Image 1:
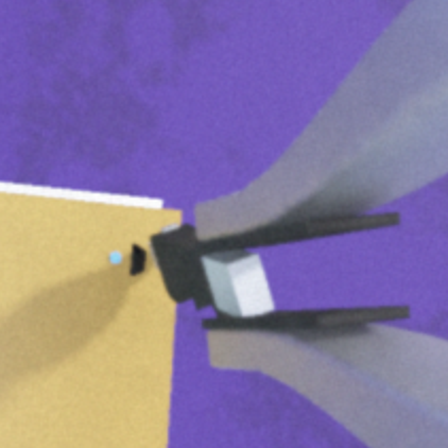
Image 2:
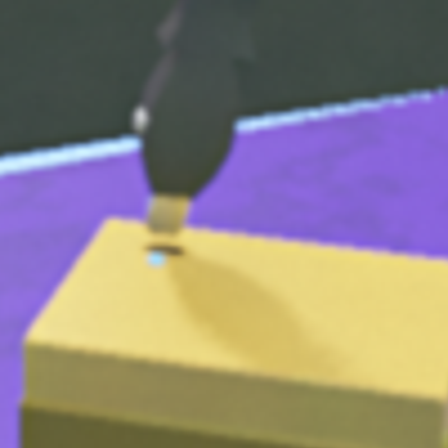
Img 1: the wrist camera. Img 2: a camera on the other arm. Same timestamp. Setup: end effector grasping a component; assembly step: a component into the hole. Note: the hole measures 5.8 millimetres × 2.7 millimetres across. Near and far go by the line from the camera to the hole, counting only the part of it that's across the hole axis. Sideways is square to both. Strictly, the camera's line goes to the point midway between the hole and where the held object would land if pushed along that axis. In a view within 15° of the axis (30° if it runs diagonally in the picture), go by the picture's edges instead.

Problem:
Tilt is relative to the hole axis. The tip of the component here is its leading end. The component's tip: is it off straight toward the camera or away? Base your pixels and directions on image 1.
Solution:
Away, by 5°.
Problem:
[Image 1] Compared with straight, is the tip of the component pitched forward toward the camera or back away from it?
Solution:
The tip is pitched back away from the camera.
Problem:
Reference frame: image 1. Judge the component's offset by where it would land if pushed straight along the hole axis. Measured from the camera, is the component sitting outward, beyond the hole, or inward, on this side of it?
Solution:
Outward
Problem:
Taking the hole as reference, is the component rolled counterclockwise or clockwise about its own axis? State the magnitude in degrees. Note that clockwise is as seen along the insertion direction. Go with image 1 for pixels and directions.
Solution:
counterclockwise, 25 degrees
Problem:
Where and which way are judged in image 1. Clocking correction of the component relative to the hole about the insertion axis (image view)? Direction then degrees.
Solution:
CW 25 deg
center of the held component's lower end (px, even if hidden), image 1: (155, 254)
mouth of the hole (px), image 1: (138, 260)
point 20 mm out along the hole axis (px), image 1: (171, 247)
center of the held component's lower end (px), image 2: (161, 232)
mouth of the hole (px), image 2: (164, 249)
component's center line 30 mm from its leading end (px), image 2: (212, 19)
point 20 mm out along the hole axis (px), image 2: (168, 102)
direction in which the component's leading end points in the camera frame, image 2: [-0.20, 0.87, 0.44]
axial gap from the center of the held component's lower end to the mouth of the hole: 1.0 mm
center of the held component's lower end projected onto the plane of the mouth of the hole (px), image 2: (160, 239)
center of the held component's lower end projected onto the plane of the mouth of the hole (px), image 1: (154, 254)
